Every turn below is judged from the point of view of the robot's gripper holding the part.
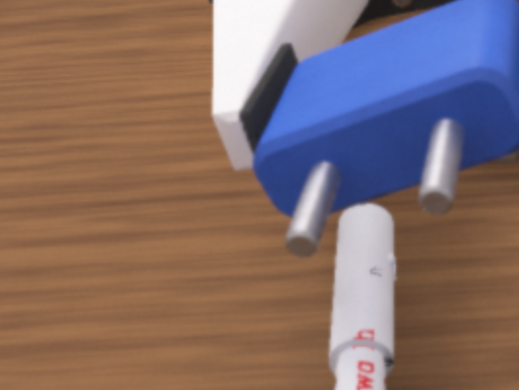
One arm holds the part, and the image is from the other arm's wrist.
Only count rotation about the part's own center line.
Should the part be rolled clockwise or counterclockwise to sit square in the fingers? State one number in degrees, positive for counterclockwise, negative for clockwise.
10
